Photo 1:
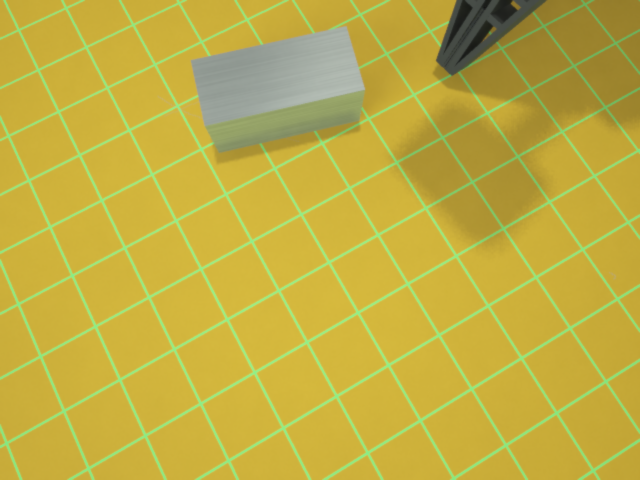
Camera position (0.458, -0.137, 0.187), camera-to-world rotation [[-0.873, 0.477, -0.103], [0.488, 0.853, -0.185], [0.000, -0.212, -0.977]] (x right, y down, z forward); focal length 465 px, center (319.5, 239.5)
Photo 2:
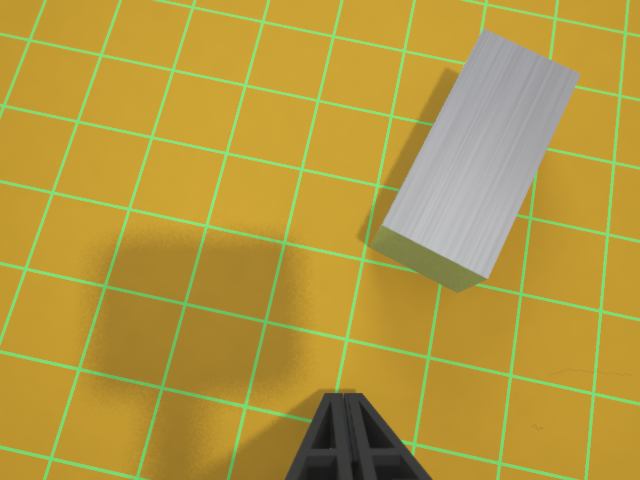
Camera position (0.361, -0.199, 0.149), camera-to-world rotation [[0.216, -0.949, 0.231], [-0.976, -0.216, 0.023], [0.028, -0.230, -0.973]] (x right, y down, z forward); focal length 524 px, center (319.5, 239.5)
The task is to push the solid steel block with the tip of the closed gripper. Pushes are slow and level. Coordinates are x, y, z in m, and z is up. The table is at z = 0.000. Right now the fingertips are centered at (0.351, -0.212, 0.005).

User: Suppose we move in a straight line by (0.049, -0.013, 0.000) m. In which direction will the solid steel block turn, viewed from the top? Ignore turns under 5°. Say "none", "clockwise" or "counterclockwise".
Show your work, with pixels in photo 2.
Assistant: The push goes from (343, 415) to (424, 246).
In photo 2, it goes mostly up.
The center of mass is at (470, 164). Projected to the push's height, it's at (462, 174).
The push's line passes through the center of mass.
Pushing up, through the center of mass, slides it with almost no turn.
Answer: none

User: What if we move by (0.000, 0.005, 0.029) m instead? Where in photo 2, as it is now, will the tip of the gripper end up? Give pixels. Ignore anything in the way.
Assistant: (329, 423)
